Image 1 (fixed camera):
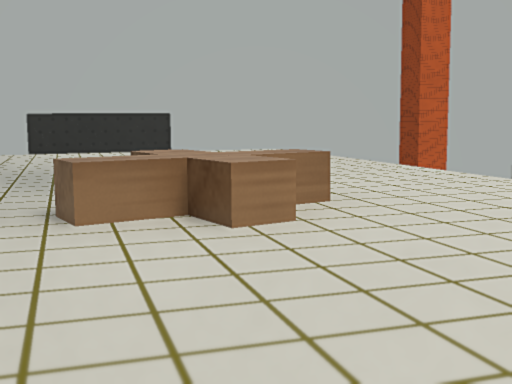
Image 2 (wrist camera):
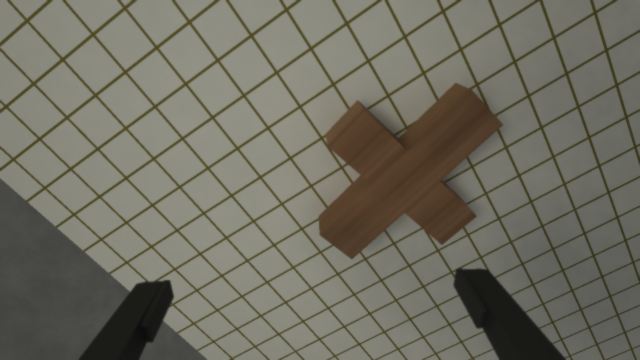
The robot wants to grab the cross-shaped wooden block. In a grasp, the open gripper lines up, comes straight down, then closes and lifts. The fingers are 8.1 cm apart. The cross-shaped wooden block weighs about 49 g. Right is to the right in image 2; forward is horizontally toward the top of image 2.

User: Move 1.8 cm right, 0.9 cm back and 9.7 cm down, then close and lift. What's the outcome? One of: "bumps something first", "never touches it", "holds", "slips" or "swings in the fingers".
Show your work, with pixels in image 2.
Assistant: Open fingertips: (269, 177) and (419, 172)
Their height above the table: 0.6 cm
Way in: a finger hits the cross-shaped wooden block at (430, 177).
Answer: bumps something first
